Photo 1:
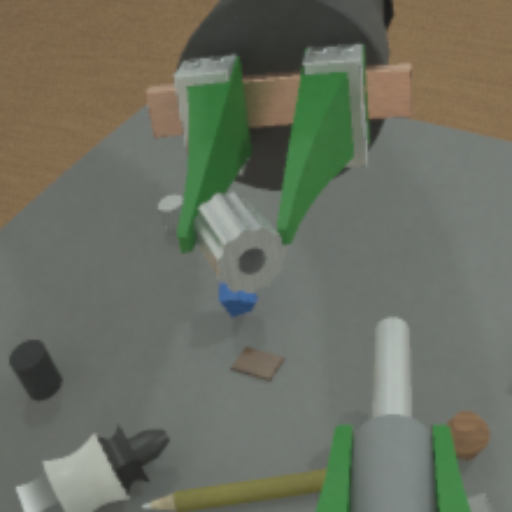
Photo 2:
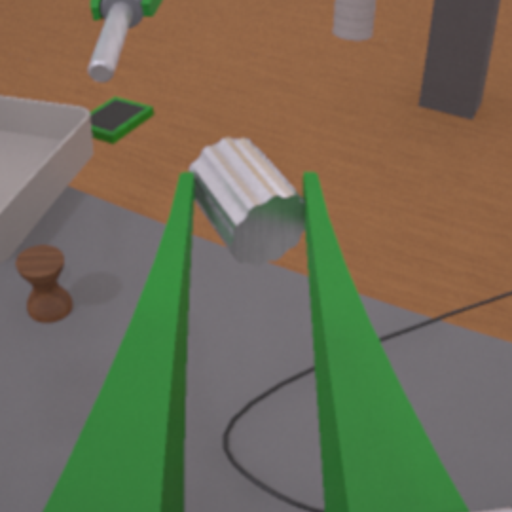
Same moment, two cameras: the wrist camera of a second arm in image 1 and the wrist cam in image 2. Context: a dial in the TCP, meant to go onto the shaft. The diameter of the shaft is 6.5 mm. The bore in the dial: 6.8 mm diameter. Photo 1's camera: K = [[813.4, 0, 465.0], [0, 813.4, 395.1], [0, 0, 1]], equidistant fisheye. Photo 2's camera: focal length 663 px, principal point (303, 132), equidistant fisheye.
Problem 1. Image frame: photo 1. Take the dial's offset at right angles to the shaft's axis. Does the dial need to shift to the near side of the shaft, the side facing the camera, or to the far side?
near
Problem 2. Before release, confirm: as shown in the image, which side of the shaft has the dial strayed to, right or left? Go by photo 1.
Left
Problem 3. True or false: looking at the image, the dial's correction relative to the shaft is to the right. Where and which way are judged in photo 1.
True
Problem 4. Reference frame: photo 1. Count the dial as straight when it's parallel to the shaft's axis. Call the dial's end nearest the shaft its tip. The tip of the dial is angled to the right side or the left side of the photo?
It is angled to the right side.
